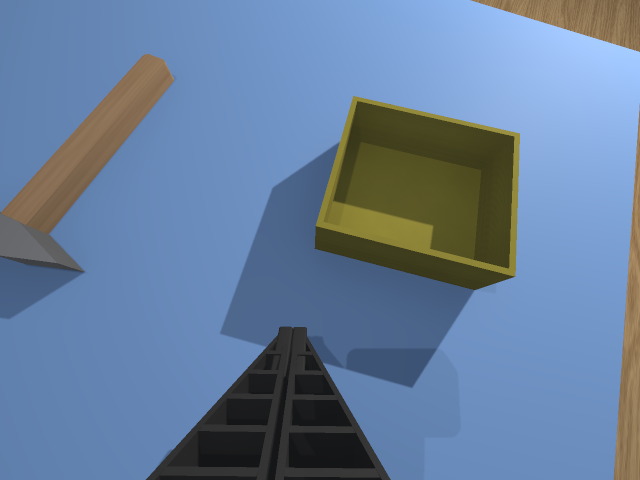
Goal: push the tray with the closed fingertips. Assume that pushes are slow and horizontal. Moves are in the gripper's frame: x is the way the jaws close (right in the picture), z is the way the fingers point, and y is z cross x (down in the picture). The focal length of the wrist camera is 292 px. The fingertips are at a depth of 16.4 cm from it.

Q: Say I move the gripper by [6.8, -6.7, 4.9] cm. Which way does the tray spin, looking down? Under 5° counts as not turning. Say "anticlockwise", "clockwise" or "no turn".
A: no turn
